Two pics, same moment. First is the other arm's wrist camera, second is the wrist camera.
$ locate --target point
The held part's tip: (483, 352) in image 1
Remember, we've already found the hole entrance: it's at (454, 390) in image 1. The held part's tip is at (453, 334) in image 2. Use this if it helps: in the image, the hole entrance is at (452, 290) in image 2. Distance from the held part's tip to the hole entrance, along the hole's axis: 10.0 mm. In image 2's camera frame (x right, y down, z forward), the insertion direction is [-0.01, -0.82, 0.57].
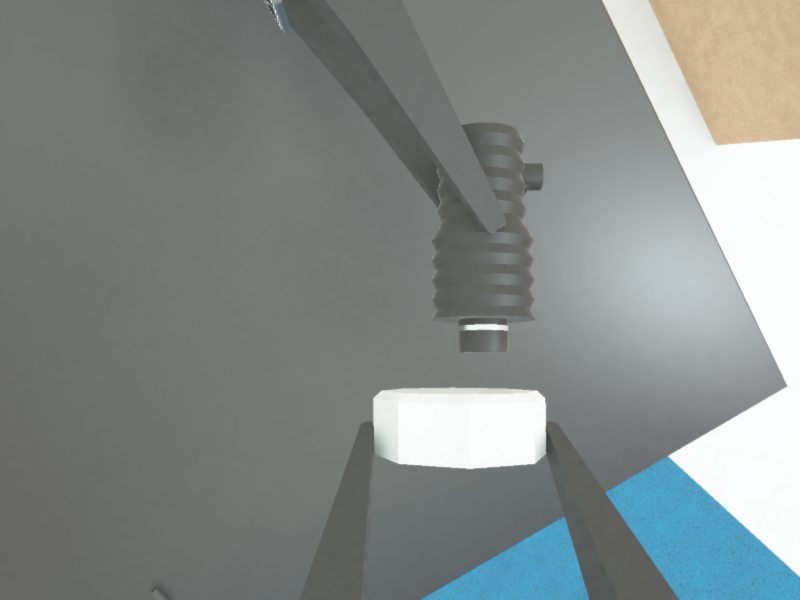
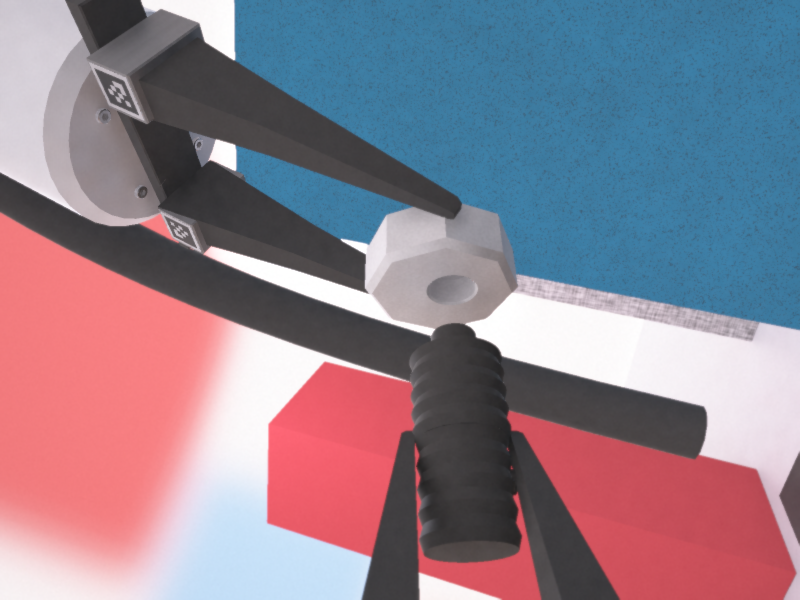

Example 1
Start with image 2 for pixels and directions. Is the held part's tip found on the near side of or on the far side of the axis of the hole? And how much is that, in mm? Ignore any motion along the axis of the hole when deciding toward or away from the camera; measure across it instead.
far side, 8.0 mm
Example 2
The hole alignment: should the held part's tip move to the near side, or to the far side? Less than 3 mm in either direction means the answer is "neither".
near side
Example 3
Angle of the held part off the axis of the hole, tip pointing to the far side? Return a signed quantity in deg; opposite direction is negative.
0
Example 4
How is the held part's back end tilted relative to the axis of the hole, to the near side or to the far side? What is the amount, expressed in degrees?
0°
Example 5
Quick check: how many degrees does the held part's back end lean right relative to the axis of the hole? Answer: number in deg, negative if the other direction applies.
+1
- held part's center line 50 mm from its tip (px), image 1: (480, 171)
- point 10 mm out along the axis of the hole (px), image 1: (453, 352)
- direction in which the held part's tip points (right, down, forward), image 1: [0.00, 0.99, -0.12]
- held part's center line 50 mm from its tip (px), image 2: (467, 510)
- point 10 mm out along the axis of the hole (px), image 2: (454, 319)
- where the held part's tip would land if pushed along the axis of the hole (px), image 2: (451, 306)
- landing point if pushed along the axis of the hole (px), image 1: (484, 390)
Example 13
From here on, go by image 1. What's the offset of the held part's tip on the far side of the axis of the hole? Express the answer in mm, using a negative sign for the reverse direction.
+1.2
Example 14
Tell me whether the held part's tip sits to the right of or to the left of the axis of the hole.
right
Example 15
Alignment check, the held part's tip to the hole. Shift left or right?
left
